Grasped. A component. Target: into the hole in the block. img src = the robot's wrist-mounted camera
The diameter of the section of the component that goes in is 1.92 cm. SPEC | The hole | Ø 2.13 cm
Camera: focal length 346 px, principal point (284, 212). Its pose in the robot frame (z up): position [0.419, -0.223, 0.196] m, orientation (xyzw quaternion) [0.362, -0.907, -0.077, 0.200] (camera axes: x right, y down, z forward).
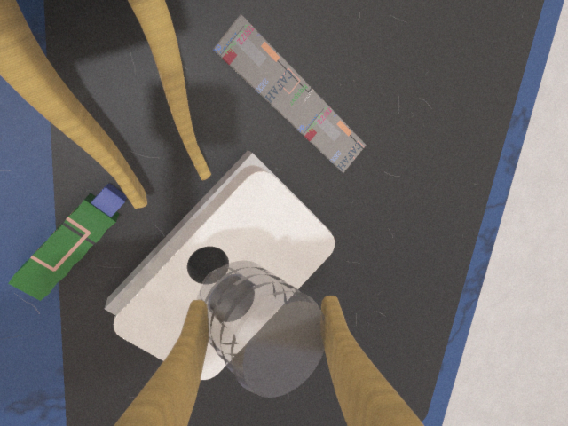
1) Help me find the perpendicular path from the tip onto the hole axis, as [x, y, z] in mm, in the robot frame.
[-1.7, 4.5, 0.0]
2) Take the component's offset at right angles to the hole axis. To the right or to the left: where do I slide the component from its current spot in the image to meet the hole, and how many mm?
To the left, 3 mm
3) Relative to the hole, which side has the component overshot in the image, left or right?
Right
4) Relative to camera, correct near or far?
Far
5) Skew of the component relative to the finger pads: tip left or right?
left
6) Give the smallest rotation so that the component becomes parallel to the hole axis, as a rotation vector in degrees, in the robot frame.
[-14, 8, 0]
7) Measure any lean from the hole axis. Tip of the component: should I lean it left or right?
Right.
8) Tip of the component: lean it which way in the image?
Right
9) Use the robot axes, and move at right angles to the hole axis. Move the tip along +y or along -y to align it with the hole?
+y
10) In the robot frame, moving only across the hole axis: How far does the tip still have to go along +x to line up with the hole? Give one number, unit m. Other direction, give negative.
-0.002
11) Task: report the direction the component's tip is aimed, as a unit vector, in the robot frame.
[0.14, 0.24, -0.96]
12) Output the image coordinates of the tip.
(221, 287)
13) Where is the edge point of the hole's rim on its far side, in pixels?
(213, 283)
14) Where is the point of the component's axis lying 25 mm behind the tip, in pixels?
(248, 313)
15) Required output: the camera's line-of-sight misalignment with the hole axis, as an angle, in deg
26
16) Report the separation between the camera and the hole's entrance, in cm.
18.3 cm
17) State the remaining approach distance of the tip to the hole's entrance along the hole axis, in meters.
0.032 m
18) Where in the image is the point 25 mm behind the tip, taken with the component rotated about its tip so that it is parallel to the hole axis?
(230, 321)
